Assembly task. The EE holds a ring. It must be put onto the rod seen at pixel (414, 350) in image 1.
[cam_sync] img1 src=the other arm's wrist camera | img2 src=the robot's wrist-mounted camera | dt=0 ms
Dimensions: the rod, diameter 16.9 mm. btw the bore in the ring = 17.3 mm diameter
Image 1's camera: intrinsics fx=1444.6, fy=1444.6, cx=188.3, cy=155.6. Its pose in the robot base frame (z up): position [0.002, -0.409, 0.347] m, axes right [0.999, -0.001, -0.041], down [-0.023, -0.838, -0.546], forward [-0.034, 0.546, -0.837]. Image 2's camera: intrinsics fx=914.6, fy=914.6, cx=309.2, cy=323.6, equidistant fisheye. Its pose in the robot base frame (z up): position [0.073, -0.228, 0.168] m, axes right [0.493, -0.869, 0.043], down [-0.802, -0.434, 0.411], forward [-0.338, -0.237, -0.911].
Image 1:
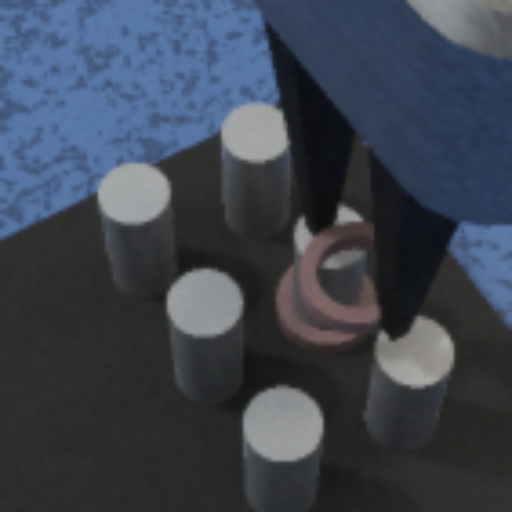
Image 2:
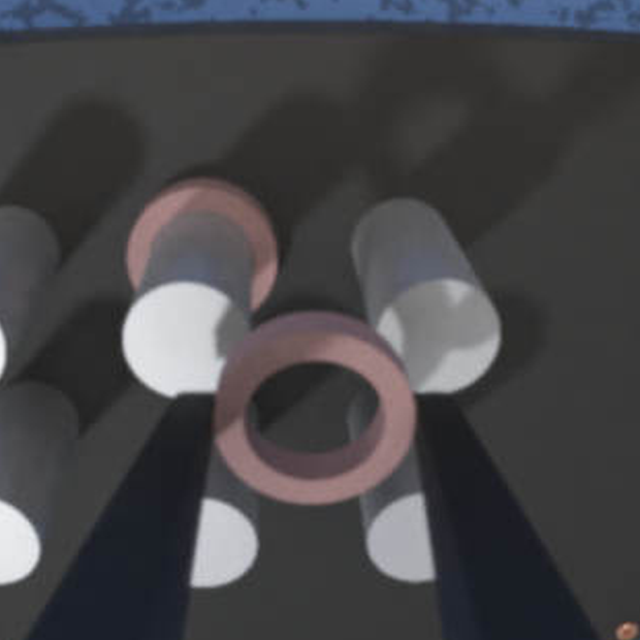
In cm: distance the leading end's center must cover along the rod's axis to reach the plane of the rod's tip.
0.73 cm
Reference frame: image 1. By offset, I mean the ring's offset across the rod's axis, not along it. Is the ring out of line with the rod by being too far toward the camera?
No
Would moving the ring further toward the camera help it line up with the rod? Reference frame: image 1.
Yes
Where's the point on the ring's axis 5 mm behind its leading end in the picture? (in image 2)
(314, 418)
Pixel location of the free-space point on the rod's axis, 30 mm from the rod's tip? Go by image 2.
(486, 460)
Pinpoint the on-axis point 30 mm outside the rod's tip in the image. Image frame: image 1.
(428, 285)
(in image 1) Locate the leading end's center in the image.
(355, 284)
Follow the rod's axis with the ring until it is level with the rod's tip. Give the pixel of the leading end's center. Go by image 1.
(353, 299)
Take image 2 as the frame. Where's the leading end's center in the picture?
(312, 398)
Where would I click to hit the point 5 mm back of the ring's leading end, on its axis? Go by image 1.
(356, 273)
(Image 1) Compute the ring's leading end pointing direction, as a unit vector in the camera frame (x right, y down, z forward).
[0.07, 0.53, 0.84]
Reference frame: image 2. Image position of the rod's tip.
(438, 338)
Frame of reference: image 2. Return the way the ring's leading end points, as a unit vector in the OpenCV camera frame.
[-0.04, -0.44, 0.90]
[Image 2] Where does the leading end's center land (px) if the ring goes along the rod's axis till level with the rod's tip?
(310, 371)
